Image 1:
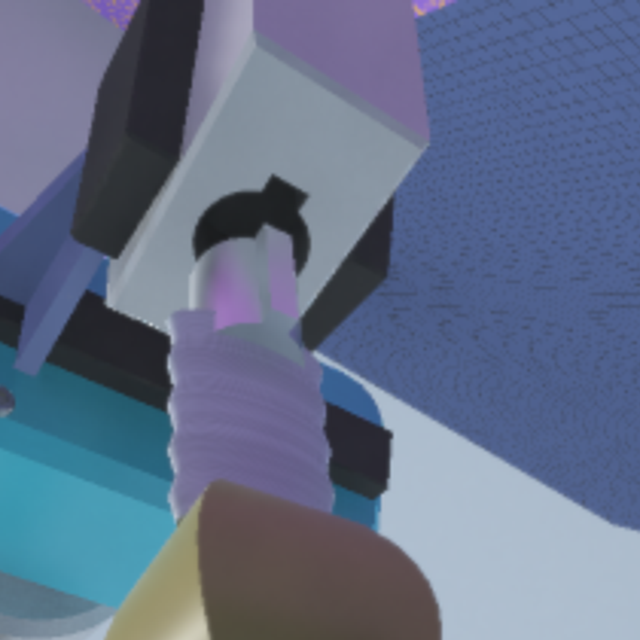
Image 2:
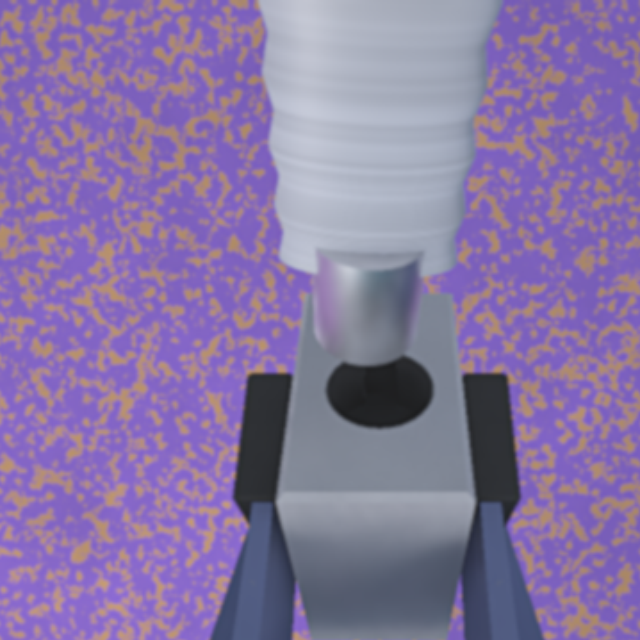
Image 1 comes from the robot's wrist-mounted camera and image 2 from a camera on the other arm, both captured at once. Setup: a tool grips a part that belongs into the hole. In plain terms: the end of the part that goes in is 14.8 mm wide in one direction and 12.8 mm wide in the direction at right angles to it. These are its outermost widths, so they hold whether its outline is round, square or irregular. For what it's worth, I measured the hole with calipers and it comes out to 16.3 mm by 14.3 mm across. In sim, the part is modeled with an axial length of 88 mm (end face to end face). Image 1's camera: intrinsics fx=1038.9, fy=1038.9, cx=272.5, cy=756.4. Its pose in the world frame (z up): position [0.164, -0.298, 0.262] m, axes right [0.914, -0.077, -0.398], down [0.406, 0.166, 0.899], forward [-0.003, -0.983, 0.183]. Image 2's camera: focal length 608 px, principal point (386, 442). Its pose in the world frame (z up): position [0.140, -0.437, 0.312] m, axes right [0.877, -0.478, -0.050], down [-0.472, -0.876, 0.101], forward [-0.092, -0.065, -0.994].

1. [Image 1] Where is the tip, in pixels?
(243, 282)
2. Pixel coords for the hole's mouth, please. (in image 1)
(251, 246)
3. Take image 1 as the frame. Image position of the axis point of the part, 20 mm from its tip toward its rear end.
(250, 410)
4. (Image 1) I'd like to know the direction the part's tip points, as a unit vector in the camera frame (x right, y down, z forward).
[-0.05, -0.90, 0.43]
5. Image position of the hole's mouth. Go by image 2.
(380, 387)
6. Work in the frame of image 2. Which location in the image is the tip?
(365, 331)
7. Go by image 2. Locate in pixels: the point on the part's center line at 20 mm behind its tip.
(372, 176)
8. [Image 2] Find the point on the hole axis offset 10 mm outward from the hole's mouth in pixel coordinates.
(379, 330)
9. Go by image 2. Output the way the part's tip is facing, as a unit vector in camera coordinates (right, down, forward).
[-0.06, 0.62, 0.78]
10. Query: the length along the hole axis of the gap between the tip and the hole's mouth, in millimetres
9.0 mm
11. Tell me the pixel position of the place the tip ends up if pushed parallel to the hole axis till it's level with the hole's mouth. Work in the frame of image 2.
(367, 382)
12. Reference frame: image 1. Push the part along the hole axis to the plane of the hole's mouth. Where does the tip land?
(243, 233)
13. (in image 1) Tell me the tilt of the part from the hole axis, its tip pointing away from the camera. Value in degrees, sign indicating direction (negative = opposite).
-2
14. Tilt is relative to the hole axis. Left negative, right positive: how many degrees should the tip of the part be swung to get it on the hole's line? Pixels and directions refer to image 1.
3°
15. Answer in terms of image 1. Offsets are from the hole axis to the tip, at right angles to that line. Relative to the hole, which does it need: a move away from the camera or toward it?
away
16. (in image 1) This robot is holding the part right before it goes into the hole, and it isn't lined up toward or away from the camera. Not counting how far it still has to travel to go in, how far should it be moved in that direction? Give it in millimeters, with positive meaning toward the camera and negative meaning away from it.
-1.7 mm
